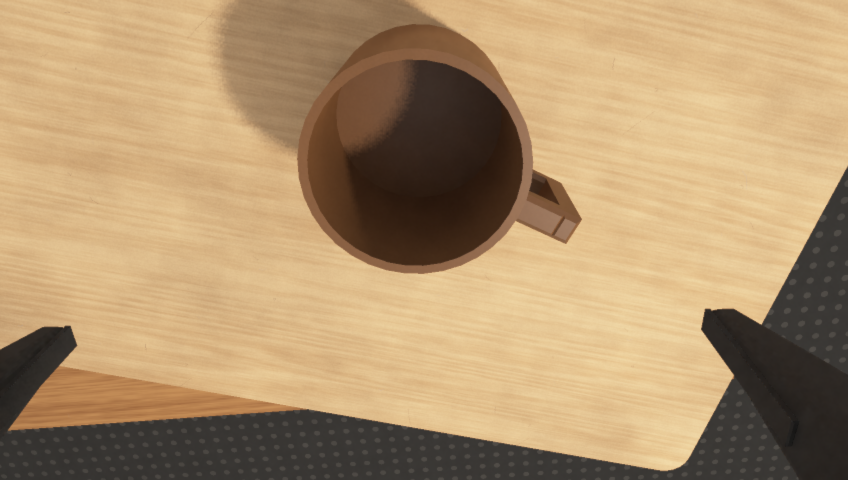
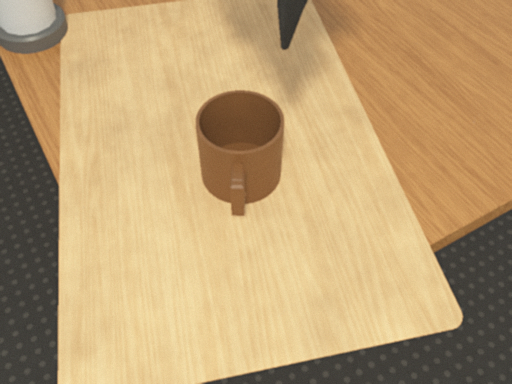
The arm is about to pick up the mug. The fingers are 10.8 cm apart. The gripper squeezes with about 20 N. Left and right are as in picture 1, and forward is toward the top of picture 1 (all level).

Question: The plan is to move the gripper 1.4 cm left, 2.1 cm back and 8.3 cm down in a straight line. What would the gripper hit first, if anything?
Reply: Nothing
